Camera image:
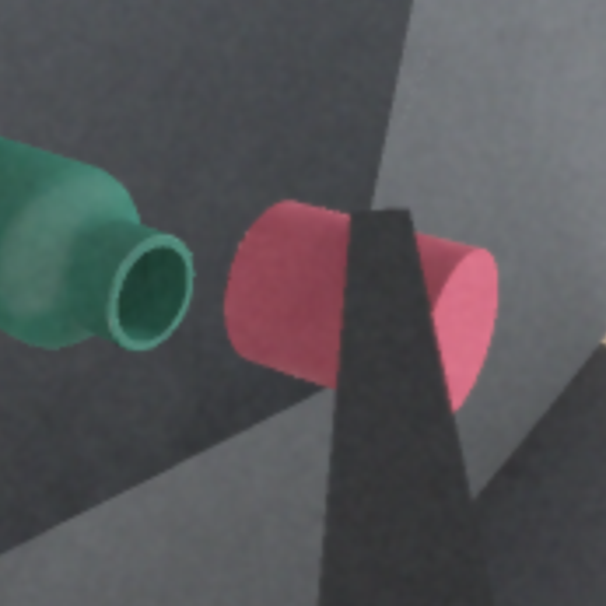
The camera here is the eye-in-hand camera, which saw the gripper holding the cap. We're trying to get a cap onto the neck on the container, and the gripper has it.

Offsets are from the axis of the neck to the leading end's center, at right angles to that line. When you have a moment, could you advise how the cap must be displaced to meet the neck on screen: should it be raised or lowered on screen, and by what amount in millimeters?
Lowered, 9.2 mm
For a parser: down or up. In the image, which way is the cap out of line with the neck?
up
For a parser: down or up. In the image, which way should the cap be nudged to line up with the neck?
down
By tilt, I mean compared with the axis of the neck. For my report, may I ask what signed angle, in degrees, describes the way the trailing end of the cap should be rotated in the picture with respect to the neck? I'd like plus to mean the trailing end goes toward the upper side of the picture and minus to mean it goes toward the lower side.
-3°
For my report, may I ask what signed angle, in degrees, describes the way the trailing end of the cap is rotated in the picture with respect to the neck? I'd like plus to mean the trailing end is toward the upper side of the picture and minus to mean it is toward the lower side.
+3°
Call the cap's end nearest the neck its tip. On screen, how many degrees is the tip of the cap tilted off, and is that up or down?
3°, down
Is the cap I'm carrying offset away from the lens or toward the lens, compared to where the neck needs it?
It's offset toward the lens.
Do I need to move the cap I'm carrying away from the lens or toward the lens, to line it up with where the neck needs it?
I need to move it away from the lens.
